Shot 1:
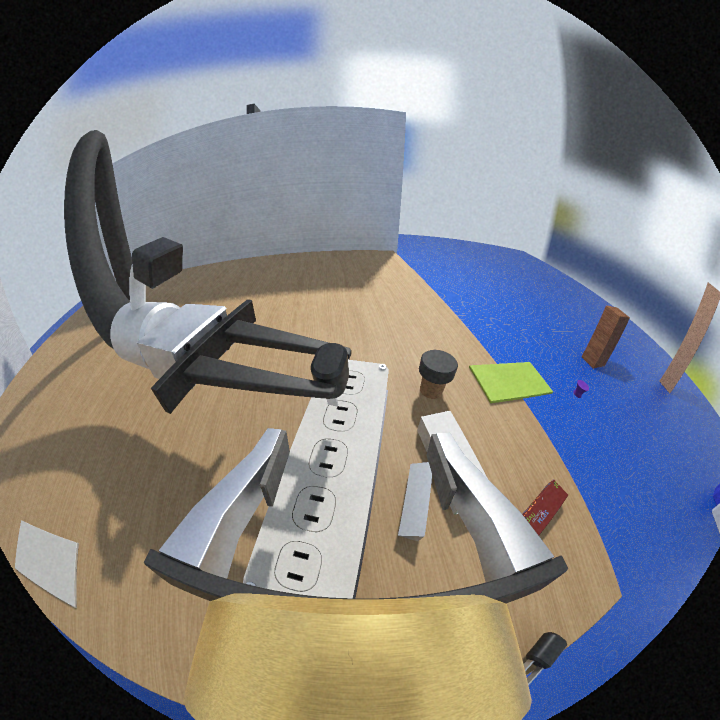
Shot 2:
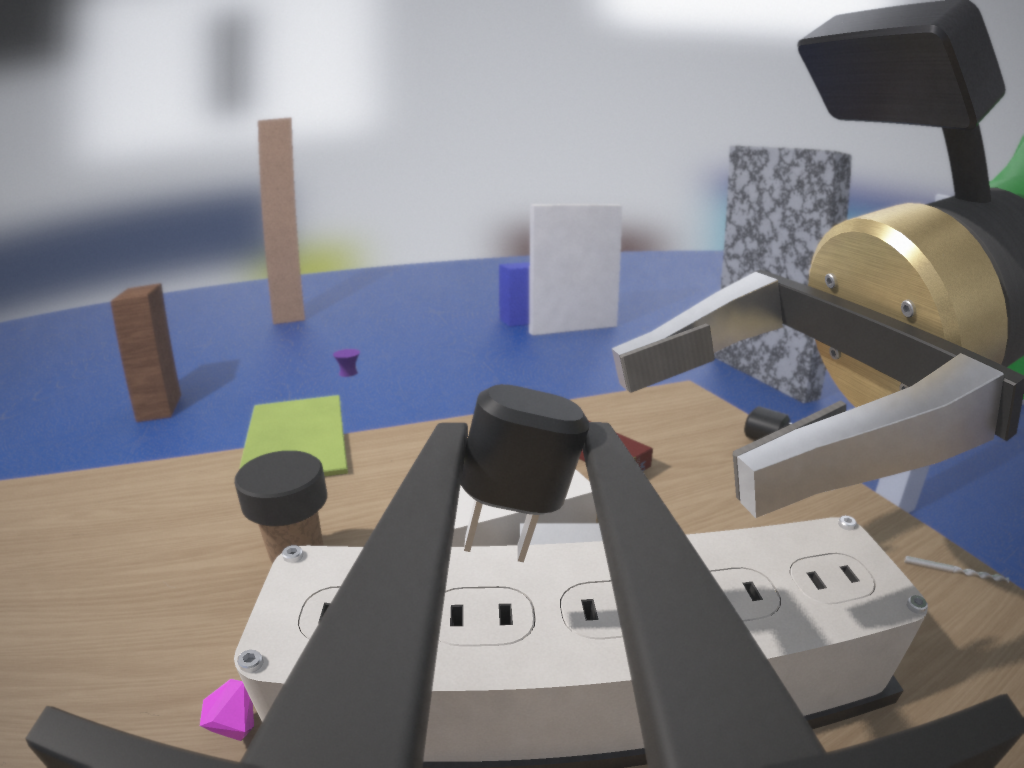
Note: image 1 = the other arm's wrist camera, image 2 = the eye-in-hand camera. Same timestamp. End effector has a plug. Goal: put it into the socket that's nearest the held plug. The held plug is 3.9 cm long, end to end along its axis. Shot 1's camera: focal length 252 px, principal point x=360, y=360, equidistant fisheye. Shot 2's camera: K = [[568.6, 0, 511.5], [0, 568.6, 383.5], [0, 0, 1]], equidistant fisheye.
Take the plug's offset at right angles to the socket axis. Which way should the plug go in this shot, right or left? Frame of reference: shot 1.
It should go right.

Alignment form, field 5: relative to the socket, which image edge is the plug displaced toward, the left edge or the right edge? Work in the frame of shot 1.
Left edge

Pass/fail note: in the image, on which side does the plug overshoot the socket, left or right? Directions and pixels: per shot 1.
Left

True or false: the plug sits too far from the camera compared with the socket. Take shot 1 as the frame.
False

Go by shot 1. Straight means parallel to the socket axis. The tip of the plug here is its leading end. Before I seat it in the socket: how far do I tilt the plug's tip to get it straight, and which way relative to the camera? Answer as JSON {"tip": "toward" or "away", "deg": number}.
{"tip": "toward", "deg": 13}

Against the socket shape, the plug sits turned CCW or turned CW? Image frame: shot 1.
CW

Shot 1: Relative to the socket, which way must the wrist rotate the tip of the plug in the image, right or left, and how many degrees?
Left, 4 degrees
